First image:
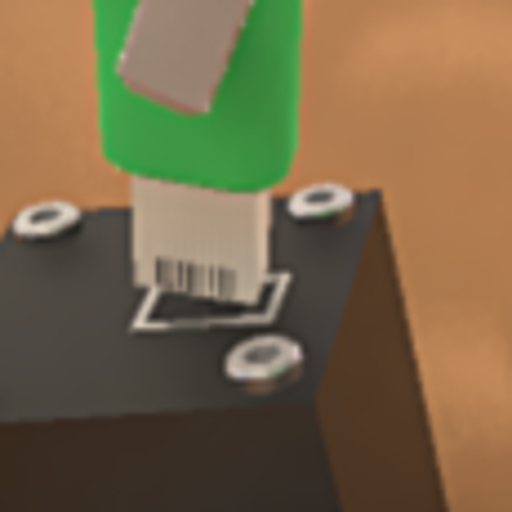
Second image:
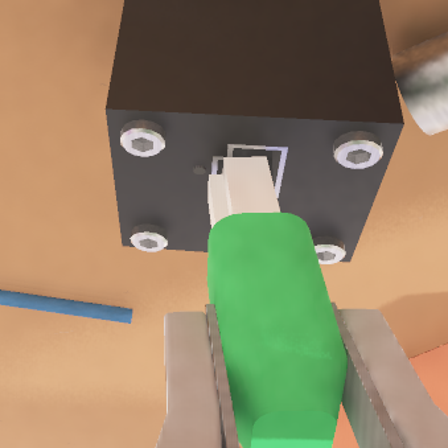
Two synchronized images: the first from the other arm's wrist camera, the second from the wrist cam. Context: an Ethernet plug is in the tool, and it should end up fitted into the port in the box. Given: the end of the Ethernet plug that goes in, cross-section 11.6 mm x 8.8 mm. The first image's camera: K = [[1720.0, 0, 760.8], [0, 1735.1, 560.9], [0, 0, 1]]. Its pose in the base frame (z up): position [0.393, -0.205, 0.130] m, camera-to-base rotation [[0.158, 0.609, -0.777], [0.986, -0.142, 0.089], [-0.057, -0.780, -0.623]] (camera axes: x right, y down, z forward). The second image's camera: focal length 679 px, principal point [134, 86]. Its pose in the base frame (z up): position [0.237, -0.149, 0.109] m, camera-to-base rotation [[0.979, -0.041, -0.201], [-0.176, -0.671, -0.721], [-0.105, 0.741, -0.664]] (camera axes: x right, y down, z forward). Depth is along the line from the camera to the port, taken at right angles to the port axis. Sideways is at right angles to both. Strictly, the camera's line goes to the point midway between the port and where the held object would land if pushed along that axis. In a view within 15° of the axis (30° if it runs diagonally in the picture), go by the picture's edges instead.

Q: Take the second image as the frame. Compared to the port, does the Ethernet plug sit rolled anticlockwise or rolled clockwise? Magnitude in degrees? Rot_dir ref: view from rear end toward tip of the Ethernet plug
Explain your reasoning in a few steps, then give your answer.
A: Across its tip, its midline runs from [215, 185] to [270, 184]
Matched to the port, that would run from [215, 185] to [270, 184]
So it's rolled about 0°
Answer: 0°
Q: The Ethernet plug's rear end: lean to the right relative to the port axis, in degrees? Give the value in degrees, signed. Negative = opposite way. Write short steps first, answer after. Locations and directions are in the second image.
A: Tip at [242, 184]
30 mm back along its center line: [274, 346]
If it were straight, that would be at [243, 378]
The difference has a component of 31.0 px to the right
At about 8.09 px/mm, that's 31.0 / 8.09 = 3.8 mm
Its rear end leans asin(3.8 / 30) = 7° that way, so its tip points to the left
Answer: 7
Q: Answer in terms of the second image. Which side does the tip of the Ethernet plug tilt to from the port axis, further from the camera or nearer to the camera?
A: Further
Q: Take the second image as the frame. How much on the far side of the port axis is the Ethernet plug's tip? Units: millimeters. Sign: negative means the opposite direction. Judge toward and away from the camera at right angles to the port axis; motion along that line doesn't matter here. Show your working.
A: The second image: tip at [242, 184], port at [254, 172]
The first image: tip at [202, 276], port at [212, 301]
Let g be the gap along the axis, d the offset away from the second image's camera, and s the offset to the right in the second image
s ≈ -1.8 mm
In the second image it looks 2.0 mm out along the axis: 0.82 g + 0.58 d + 0.01 s = 2.0
In the first image it looks -0.2 mm across the axis (right is positive): -0.96 d - 0.26 s = -0.2
Solving: g = 2.0 mm, d = 0.7 mm
Answer: 0.7
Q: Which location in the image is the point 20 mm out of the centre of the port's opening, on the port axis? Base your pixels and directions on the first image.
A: [158, 114]
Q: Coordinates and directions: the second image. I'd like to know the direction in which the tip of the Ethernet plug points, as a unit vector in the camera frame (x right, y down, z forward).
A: [0.01, -0.54, 0.84]
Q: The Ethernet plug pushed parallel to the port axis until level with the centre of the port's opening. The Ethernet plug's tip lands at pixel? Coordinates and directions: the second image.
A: [242, 174]
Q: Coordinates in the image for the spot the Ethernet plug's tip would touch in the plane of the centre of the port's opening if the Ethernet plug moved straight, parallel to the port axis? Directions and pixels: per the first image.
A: [207, 293]
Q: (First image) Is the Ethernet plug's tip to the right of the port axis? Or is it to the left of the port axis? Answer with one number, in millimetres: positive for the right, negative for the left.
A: -0.2
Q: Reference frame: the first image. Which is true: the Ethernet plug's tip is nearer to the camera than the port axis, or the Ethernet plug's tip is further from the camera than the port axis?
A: Further
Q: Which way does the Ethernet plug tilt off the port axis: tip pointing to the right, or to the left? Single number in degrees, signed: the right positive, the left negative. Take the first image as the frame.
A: -12
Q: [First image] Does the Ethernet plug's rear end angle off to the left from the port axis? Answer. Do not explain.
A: No
